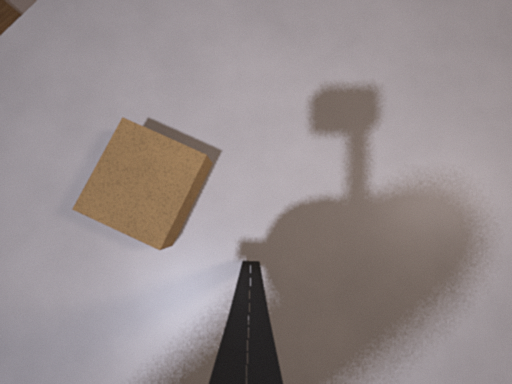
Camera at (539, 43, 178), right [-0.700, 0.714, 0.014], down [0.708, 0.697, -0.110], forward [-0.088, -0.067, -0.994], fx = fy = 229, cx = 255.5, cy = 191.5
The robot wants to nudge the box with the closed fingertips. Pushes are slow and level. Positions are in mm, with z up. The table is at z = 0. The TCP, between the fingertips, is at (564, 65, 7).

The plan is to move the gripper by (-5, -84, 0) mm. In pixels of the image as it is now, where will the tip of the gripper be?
(177, 179)

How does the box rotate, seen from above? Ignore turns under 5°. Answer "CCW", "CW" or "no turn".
CCW
